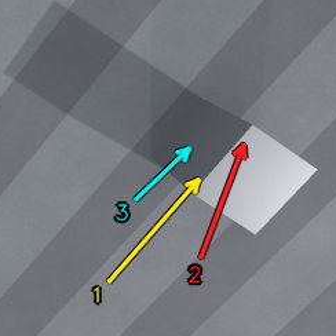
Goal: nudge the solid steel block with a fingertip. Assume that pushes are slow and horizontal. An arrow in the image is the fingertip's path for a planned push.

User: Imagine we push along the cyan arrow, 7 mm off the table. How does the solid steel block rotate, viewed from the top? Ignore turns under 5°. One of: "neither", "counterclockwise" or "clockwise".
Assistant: clockwise
